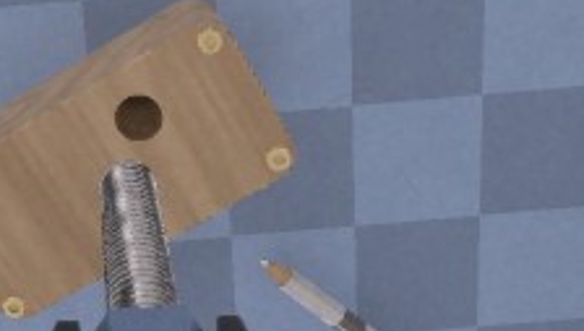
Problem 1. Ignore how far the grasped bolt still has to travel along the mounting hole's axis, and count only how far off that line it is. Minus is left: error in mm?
-2.3 mm
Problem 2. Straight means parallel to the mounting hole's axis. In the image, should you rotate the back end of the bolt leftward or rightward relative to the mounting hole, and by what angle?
Leftward, 3°
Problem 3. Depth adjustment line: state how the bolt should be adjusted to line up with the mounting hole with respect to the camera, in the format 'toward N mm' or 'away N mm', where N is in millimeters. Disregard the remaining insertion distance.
toward 3.3 mm
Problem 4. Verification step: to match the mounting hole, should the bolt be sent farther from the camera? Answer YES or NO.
NO
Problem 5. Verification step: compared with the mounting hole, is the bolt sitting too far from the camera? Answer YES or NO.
YES
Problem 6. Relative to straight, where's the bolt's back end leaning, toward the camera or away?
It's leaning away from the camera.
